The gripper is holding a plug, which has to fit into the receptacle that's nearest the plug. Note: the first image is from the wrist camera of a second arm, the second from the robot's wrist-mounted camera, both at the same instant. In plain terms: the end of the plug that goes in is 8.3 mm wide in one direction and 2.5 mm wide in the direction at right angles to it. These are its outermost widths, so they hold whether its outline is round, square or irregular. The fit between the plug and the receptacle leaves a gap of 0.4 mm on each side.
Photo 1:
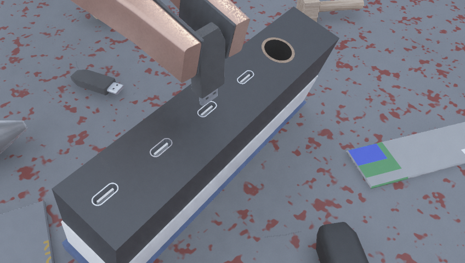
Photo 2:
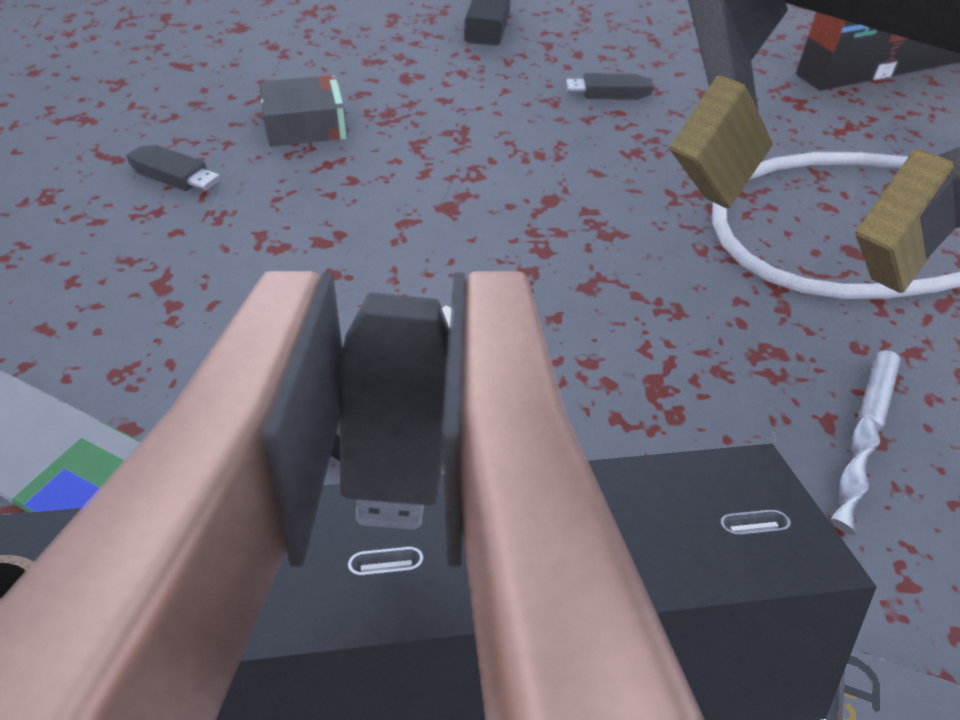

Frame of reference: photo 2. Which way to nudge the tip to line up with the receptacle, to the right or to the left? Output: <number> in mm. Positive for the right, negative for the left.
-1
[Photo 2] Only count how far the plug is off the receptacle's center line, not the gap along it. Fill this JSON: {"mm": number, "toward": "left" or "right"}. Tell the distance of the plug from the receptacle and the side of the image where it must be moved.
{"mm": 1, "toward": "left"}
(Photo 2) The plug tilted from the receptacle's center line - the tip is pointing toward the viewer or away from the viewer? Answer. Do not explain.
away
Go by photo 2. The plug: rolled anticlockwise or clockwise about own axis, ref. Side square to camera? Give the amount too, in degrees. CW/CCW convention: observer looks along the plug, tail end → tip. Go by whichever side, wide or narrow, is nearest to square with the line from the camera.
clockwise, 3 degrees
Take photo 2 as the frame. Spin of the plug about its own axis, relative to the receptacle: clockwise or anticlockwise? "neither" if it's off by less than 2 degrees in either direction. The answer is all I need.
clockwise
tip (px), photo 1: (208,99)
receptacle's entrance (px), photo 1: (207,109)
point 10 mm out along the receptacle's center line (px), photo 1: (211,93)
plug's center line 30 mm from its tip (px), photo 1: (207,39)
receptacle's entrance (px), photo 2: (385,560)
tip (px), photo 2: (388,520)
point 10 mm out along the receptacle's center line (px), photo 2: (379,503)
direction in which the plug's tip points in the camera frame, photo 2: [-0.12, 0.76, 0.64]
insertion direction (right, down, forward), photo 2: [0.01, 0.85, 0.53]
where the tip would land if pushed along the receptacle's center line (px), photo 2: (392,560)
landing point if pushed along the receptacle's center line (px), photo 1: (205,110)
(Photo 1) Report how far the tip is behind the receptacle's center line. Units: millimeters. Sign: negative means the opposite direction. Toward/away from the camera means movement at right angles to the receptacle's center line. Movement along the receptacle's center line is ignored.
-1
